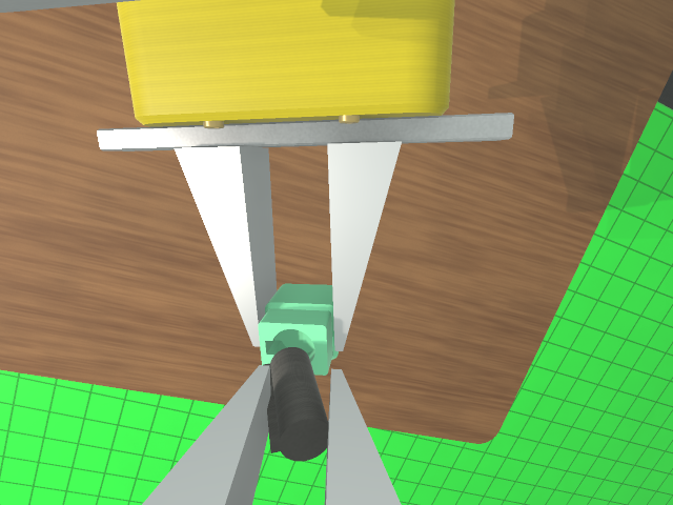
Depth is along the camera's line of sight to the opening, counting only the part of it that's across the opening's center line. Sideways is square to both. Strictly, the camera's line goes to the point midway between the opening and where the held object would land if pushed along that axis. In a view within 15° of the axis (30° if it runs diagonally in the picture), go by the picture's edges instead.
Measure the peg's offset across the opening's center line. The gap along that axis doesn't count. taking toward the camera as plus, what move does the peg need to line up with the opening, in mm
+2.8 mm

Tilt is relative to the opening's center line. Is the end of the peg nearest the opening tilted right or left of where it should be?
left

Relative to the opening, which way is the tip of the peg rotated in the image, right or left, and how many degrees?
Left, 21.0 degrees

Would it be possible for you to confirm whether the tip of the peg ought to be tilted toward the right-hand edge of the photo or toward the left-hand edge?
It ought to be tilted toward the right-hand edge.
